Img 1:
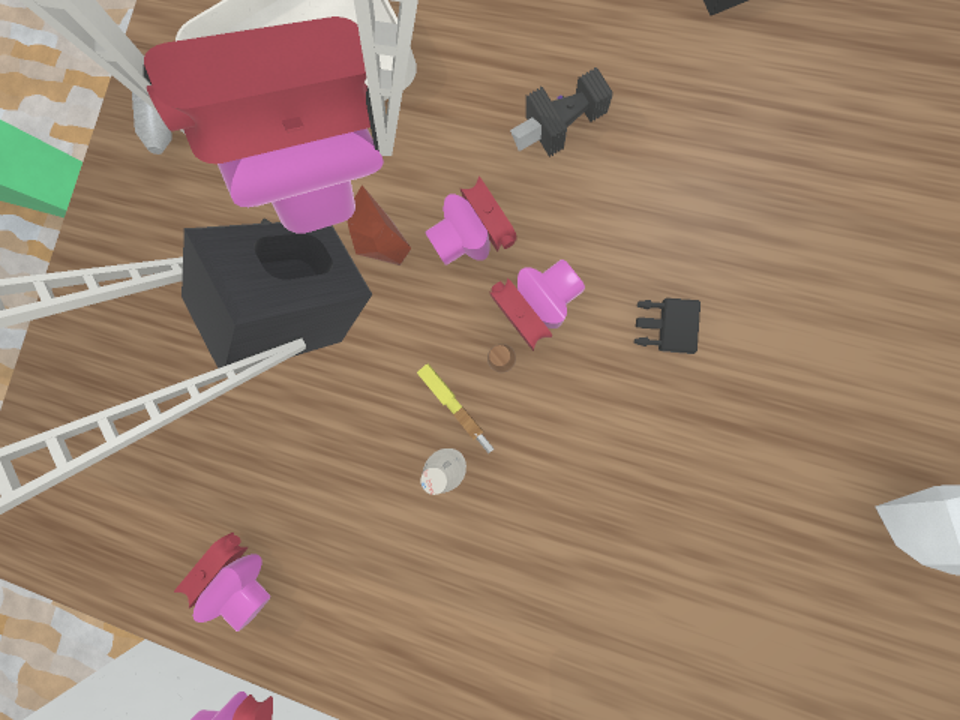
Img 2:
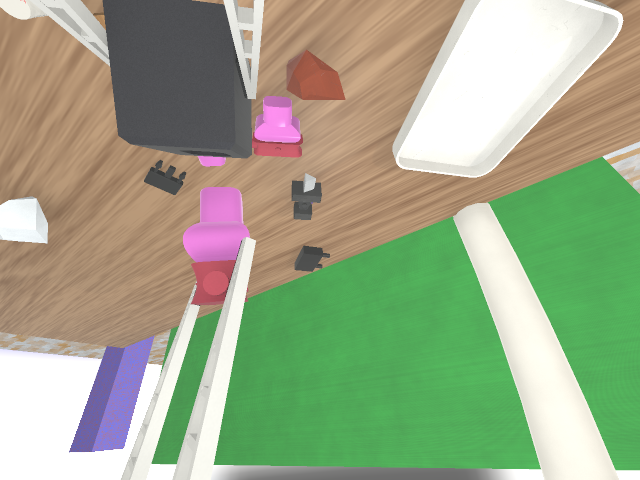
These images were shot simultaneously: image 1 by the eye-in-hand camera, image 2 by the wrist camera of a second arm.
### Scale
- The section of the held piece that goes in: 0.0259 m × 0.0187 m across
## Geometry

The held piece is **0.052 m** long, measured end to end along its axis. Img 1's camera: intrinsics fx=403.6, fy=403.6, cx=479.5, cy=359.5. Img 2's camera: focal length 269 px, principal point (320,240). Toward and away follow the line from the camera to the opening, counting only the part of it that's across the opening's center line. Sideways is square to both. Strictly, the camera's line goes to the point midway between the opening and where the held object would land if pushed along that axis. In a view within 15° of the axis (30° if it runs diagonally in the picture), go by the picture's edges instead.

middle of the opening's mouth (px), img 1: (295,255)
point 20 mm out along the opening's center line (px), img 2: (209,197)
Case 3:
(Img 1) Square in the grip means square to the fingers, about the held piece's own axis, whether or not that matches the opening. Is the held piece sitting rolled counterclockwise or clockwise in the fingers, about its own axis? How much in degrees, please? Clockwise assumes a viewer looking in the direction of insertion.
26° counterclockwise
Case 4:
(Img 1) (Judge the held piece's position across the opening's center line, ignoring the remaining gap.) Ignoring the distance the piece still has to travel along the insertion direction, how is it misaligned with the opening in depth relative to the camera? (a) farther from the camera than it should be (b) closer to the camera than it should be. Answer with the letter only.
a
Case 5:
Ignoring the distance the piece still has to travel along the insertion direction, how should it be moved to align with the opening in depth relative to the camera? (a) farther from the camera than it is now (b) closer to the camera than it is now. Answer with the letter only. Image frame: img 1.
b
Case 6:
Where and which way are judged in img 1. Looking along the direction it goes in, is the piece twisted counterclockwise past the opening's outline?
No.
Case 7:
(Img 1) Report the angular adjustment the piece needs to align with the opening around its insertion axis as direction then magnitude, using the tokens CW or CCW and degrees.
CCW 6
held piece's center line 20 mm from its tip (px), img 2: (223,235)
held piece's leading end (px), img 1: (316,207)
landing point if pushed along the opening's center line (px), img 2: (221,155)
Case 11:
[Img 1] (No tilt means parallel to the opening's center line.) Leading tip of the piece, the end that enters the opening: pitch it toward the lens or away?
Toward the lens
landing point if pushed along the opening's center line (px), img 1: (302,243)
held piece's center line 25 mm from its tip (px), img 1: (297,151)
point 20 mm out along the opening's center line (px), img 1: (308,219)
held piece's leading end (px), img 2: (222,197)
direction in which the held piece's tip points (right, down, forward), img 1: [-0.16, 0.32, 0.93]
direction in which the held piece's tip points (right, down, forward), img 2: [-0.10, -0.97, 0.22]
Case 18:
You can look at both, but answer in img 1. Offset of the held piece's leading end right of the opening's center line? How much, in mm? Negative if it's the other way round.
1
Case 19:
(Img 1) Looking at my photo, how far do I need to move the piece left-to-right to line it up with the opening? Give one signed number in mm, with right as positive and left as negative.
-1 mm
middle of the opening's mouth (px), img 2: (207,153)
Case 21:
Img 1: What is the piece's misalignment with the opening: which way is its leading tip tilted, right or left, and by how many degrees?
Right, 23 degrees
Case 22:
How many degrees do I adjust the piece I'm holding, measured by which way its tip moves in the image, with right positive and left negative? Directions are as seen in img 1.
-23°
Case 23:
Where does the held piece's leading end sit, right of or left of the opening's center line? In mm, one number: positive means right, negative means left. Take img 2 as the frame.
6
